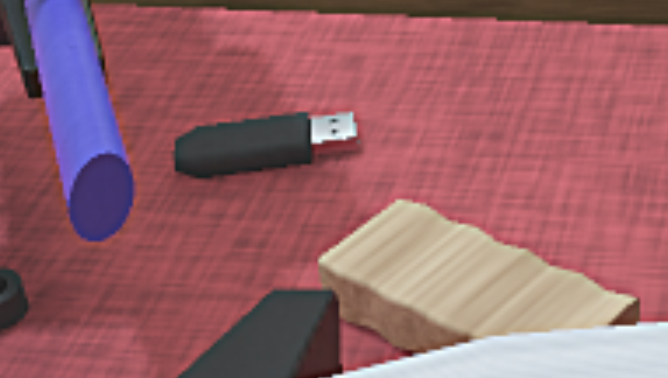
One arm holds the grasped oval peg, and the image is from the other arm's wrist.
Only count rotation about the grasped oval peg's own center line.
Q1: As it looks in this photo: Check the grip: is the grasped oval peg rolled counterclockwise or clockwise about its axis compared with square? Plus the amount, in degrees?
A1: Clockwise, 16.6°
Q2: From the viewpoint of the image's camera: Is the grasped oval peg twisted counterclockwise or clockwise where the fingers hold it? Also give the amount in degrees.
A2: Clockwise, 16.6°
